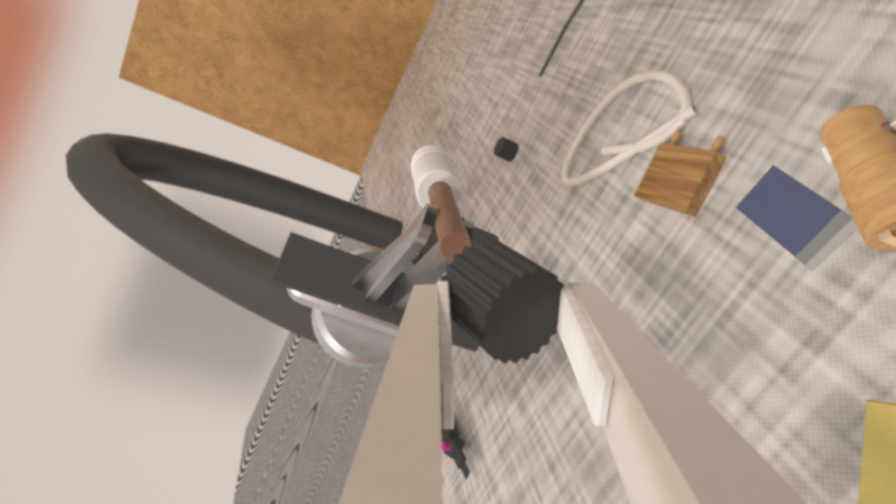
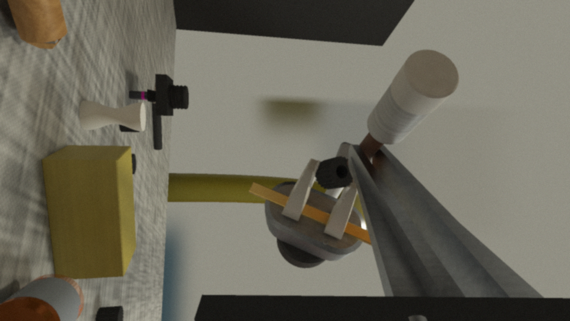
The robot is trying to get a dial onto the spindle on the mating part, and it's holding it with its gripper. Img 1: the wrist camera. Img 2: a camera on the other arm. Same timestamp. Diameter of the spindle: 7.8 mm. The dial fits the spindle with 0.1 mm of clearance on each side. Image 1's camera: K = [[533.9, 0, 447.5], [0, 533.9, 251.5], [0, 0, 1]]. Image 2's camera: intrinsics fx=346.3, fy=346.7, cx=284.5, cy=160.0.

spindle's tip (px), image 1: (455, 246)
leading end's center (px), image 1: (479, 282)
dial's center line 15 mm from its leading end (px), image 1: (524, 316)
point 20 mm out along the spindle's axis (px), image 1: (466, 282)
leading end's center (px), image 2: (341, 171)
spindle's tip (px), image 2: (354, 163)
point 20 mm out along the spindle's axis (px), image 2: (345, 174)
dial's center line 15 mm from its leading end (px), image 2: (327, 174)
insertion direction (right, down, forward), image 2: [0.08, -0.32, -0.94]
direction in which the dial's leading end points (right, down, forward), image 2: [0.44, -0.15, -0.89]
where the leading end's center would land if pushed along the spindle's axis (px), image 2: (354, 155)
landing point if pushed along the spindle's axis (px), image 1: (461, 231)

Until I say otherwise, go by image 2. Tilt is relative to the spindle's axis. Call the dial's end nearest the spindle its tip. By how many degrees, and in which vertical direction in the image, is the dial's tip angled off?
9° down

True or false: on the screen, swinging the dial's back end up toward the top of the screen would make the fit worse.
True

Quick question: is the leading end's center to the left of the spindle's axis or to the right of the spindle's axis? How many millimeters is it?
0 mm

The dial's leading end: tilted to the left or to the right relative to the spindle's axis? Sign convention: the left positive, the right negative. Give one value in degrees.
-22

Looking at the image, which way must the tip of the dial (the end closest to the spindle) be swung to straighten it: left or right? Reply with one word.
left

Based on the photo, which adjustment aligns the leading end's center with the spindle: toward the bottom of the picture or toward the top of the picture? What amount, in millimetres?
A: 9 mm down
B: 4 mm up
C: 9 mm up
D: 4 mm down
D
